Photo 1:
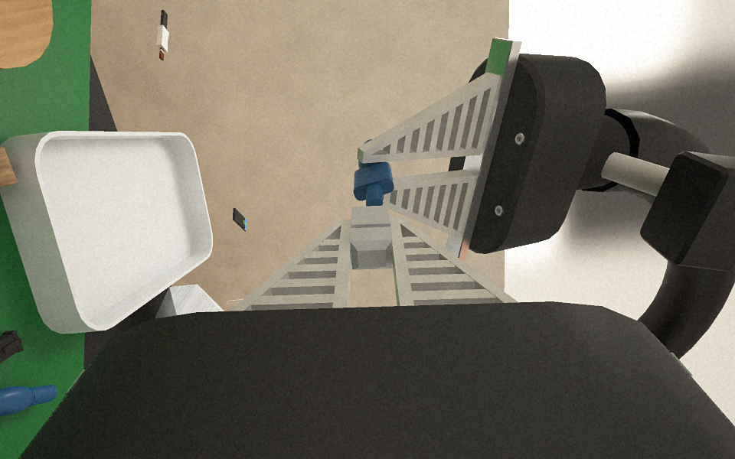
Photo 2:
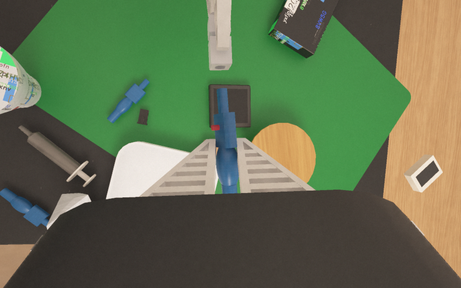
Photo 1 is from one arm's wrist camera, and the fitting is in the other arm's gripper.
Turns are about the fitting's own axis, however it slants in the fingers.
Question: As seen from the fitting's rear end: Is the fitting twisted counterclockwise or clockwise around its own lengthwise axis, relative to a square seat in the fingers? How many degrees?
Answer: 23 degrees clockwise

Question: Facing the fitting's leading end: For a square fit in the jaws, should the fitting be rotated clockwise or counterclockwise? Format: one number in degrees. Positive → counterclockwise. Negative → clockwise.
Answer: -23

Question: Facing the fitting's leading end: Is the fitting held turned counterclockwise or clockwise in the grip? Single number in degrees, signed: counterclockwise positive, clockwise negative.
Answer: 23
